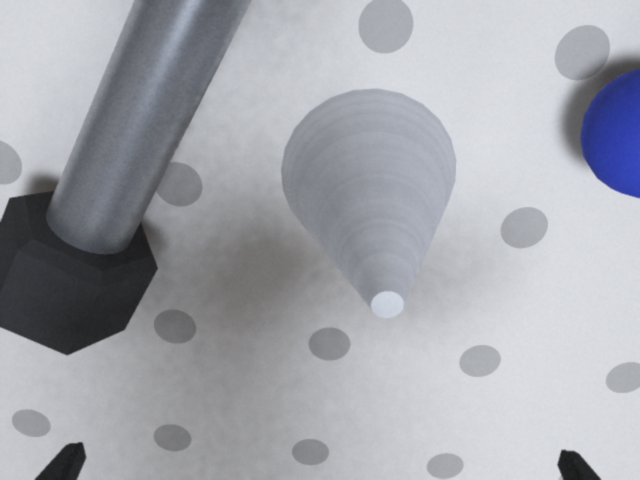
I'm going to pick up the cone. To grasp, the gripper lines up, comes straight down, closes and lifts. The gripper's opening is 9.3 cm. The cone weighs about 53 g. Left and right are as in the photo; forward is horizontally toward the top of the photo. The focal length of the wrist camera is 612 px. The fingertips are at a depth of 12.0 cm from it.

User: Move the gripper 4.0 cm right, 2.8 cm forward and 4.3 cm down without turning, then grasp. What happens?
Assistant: A finger catches its edge, and pushes it aside.
